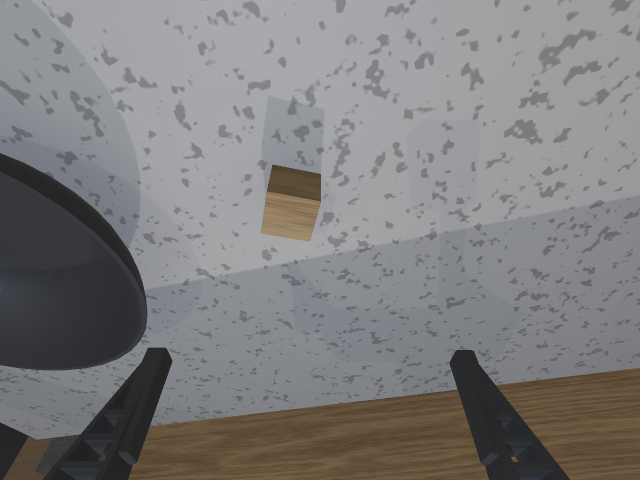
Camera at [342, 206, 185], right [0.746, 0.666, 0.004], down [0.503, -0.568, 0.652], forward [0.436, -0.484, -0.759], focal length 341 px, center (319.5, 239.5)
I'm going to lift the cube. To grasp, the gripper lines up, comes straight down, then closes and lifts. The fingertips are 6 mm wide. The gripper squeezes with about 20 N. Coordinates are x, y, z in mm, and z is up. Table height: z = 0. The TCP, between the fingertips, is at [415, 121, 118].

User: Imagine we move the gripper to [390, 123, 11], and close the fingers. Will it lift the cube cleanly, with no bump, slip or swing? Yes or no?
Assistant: No

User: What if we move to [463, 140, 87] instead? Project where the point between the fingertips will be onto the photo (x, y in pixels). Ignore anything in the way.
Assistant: [418, 315]

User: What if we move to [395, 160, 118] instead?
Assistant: [349, 273]

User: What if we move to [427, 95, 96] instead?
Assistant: [295, 344]

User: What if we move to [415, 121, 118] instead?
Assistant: [310, 354]

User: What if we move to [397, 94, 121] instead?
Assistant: [226, 375]

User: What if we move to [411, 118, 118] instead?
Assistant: [299, 354]

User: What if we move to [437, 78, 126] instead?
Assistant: [285, 429]

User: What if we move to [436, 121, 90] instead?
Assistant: [347, 315]
